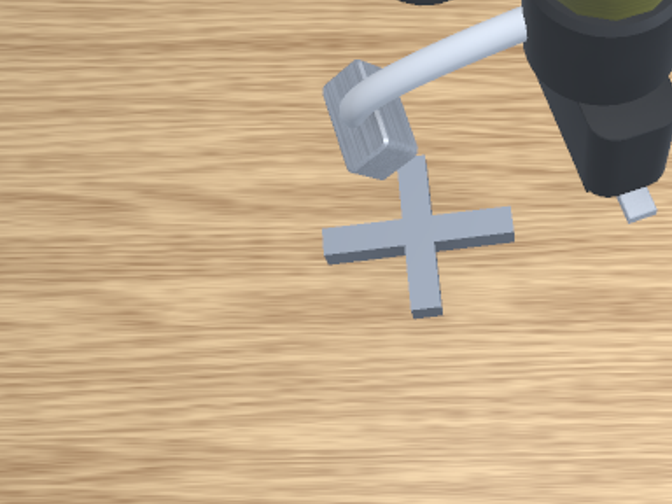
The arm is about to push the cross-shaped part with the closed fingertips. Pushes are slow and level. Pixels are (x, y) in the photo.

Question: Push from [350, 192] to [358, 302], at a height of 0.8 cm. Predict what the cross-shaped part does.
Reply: It slides, and turns counterclockwise by about 45° (seen from above).
